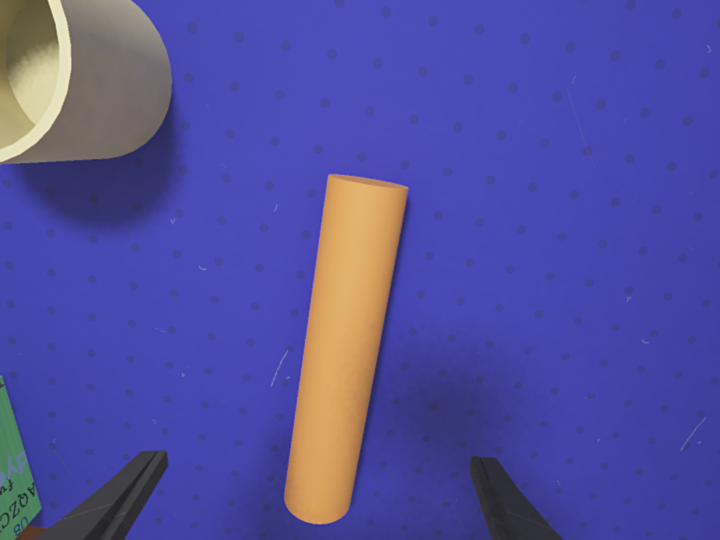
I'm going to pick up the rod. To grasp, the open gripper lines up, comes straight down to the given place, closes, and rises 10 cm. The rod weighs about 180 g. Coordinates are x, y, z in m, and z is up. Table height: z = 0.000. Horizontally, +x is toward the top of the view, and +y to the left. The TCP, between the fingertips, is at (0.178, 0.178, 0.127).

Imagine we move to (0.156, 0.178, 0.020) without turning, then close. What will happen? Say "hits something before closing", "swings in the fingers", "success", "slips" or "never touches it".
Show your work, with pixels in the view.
Open fingertips: (259, 354) and (419, 357)
Their height above the table: 0.020 m
Way in: clear.
The fingers overlap it by 0.018 m from their tips.
Width at the pads: 0.037 m
Once gripped, the pads press on it about 10° from head-on.
Weight: about 180 g
Center of mass: (340, 354), 0.001 m horizontally from the middle of where it's gripped
The pads can hold that.
Answer: success

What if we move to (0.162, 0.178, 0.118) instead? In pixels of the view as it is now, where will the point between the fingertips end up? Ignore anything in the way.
(323, 485)
